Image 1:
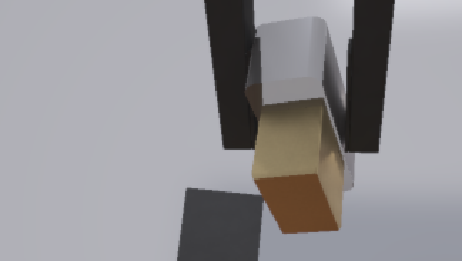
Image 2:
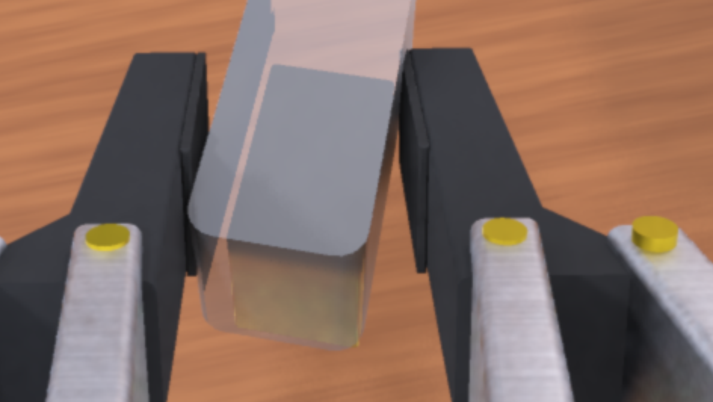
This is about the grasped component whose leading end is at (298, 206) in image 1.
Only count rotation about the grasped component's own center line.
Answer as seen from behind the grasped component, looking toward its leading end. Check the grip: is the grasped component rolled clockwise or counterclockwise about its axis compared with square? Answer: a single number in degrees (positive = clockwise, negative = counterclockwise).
12
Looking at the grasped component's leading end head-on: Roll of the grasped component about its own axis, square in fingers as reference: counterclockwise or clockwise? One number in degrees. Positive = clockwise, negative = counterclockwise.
-12
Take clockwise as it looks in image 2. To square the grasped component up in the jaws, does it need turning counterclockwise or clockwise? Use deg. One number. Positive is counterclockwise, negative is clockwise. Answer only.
12
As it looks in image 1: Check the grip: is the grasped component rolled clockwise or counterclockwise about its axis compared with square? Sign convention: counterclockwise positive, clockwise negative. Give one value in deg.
12
